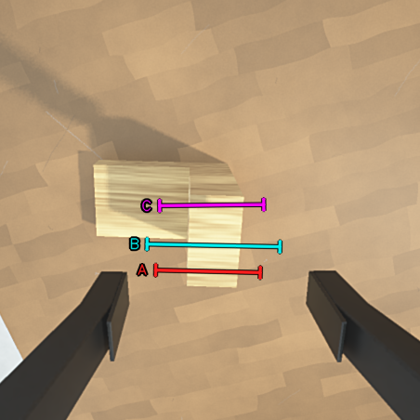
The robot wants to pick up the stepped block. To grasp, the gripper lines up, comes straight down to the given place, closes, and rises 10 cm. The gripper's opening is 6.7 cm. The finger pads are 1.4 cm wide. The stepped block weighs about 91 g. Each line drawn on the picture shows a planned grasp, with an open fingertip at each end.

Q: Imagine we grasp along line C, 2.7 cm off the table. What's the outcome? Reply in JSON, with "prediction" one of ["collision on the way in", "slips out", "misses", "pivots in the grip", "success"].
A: {"prediction": "success"}
